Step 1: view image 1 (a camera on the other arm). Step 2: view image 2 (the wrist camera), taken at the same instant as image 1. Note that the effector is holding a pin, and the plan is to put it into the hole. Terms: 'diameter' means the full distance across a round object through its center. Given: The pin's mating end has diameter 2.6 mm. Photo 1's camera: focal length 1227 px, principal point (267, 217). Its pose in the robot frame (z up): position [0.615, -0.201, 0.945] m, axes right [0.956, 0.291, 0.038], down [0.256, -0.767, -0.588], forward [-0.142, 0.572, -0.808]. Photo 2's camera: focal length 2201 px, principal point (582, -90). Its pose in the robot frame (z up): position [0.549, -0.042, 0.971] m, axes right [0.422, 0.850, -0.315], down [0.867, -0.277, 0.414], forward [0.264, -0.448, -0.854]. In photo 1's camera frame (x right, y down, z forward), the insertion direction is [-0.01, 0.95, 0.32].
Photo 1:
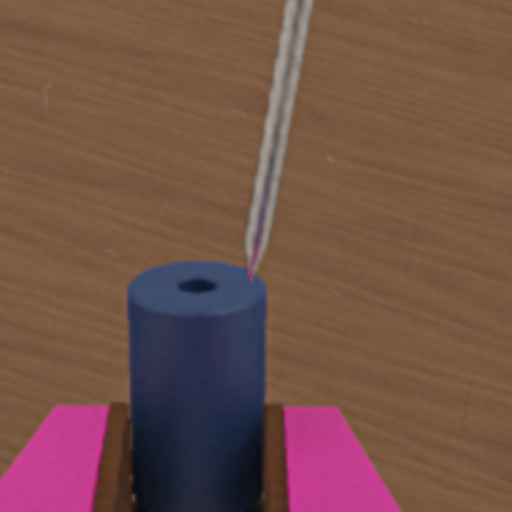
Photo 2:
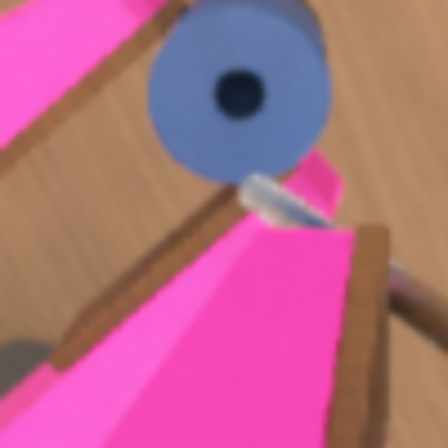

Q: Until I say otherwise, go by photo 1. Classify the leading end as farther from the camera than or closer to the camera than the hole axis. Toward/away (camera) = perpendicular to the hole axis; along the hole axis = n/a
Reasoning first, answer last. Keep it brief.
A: Leading end at (249, 280), hole at (197, 284)
Gap along the axis ≈ 2.0 mm
Pushed straight in, it lands at (249, 300)
Its miss has a component of 15.9 px closer to the camera
Scale that way ≈ 4.01 px/mm
Offset = 15.9 / 4.01 = 4.0 mm
Final answer: closer
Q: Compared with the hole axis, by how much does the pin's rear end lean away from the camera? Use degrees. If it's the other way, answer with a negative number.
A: 10
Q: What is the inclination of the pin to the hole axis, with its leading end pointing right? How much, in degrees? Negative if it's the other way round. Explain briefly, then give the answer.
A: Leading end at (249, 280)
20 mm back along its center line: (287, 68)
If it were straight, that would be at (251, 69)
The difference has a component of 37.7 px right
At about 11.14 px/mm, that's 37.7 / 11.14 = 3.4 mm
Its rear end leans asin(3.4 / 20) = 10° that way, so its leading end points left
Final answer: -10
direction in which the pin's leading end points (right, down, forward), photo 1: [-0.18, 0.97, 0.14]
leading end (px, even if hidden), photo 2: (244, 183)
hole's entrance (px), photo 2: (239, 94)
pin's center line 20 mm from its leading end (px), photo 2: (312, 231)
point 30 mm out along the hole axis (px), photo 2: (226, 150)
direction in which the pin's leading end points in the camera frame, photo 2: [-0.36, -0.04, 0.93]
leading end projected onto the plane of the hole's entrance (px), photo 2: (244, 179)
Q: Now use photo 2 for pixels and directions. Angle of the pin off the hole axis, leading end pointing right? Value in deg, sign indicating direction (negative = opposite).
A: -14
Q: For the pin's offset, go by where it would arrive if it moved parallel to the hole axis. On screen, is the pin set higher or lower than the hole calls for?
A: lower
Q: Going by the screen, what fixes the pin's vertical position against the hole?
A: Bring it higher
